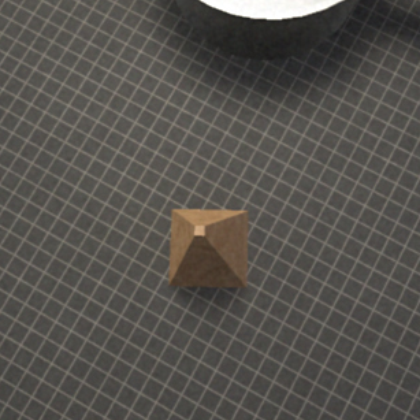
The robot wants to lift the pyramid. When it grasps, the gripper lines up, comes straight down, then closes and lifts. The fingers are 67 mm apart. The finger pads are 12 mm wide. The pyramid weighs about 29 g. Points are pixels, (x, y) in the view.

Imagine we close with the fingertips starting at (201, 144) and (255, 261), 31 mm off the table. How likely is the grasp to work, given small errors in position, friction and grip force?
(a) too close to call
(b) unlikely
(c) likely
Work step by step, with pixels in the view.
Way in: clear.
The fingers overlap it by 10 mm from their tips.
They only catch its edge, so the first finger pushes it aside.
Answer: b
